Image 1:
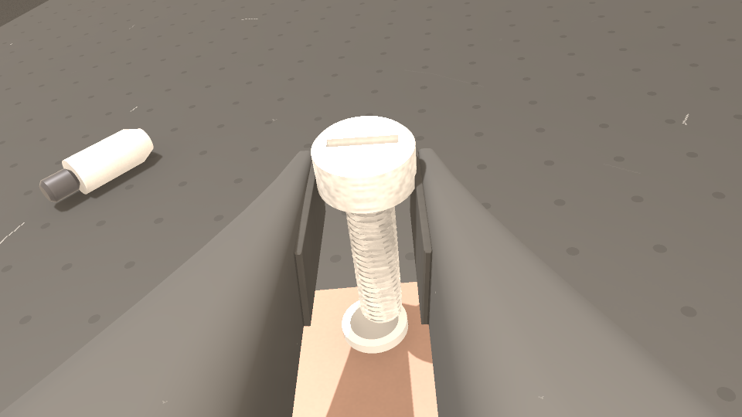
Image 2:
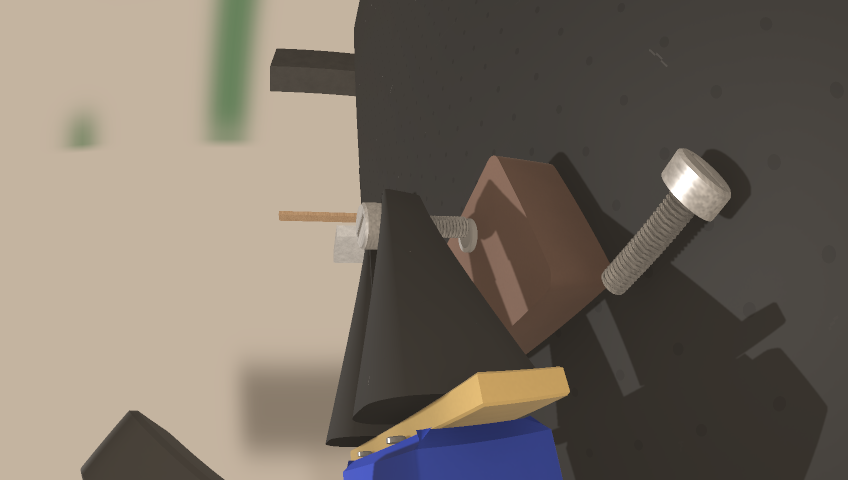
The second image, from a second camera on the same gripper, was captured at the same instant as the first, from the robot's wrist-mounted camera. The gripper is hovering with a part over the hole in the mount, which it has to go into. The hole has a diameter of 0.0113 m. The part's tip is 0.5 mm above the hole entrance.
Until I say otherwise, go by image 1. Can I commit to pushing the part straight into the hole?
Not yet. Swing the part's rear end 2.5 deg to the left and 4.3 deg further from the camera, pivoting on its tip. Shift the part 2.3 mm to the left and 2.9 mm nearer to the camera. Then guide it straight in.
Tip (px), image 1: (381, 307)
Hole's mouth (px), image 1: (374, 320)
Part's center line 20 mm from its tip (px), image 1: (374, 247)
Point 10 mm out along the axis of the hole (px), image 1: (368, 289)
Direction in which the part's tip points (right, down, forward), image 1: [0.09, 0.75, 0.65]
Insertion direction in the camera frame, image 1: [0.14, 0.79, 0.59]
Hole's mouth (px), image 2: (465, 235)
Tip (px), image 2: (463, 227)
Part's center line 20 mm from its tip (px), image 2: (422, 226)
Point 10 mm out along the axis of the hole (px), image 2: (444, 234)
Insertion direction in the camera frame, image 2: [0.95, 0.02, 0.30]
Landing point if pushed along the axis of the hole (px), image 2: (464, 227)
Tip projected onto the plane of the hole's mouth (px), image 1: (381, 308)
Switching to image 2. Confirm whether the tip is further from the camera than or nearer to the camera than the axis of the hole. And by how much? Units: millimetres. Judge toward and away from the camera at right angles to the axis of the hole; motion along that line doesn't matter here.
0.7 mm further
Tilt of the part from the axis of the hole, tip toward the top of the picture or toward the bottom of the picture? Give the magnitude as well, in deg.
0.9 deg up
